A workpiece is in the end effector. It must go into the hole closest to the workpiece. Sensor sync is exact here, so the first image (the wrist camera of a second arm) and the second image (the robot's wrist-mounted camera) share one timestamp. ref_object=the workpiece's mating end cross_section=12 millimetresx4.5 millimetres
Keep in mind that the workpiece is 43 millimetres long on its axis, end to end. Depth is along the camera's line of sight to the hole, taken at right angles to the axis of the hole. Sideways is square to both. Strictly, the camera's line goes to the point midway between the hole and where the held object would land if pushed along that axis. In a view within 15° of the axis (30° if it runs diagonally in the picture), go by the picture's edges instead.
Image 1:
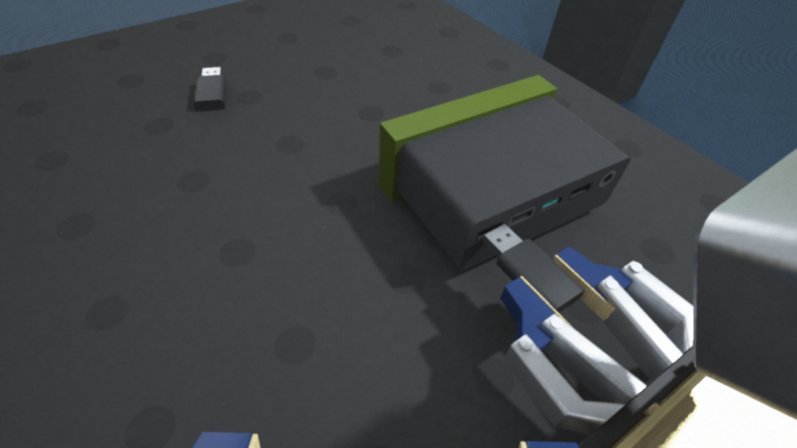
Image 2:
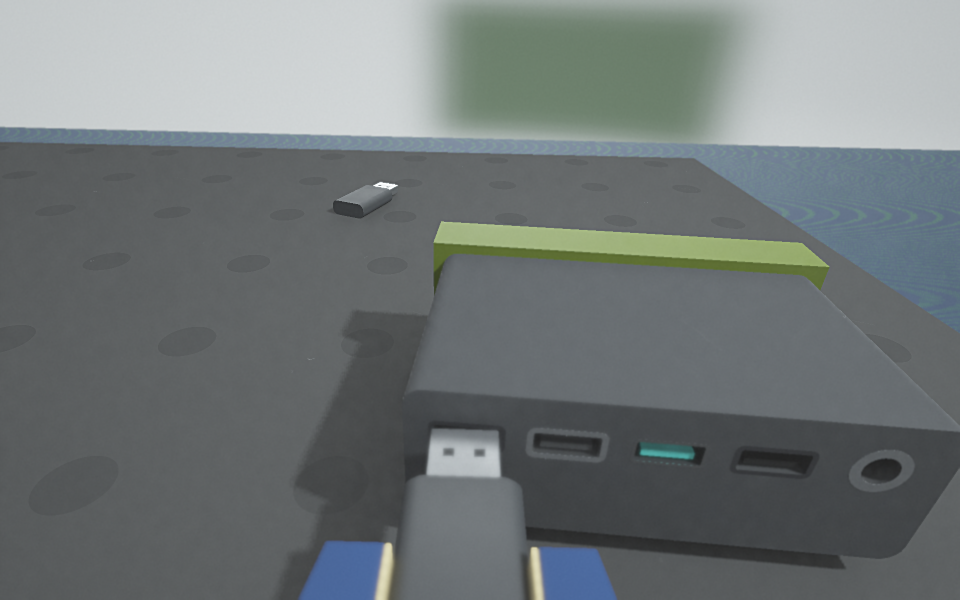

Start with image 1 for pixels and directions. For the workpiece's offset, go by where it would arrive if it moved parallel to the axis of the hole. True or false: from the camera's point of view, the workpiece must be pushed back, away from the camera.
True
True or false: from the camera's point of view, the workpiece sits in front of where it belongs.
True
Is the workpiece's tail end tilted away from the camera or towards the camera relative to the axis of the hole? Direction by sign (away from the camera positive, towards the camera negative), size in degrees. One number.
3
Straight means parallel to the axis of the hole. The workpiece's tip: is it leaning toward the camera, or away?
toward
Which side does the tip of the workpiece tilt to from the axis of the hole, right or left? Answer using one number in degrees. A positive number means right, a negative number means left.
-3
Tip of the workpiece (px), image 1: (493, 232)
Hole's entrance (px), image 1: (489, 231)
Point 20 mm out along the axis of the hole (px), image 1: (518, 263)
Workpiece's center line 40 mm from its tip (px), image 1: (562, 299)
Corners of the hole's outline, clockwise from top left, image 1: (478, 232), (501, 222), (499, 229), (476, 239)
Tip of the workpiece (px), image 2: (464, 438)
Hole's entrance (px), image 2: (466, 436)
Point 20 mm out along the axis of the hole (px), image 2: (454, 529)
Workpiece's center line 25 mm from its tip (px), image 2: (460, 567)
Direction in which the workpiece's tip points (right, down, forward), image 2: [0.01, -0.49, 0.87]
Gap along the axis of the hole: 2.6 mm
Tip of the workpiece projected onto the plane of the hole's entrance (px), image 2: (466, 427)
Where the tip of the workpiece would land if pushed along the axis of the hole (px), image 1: (489, 228)
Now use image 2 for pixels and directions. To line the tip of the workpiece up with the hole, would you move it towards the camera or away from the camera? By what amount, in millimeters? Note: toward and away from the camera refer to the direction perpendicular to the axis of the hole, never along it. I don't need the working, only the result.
Away, 2.2 mm
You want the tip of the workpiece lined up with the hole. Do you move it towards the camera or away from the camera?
Away
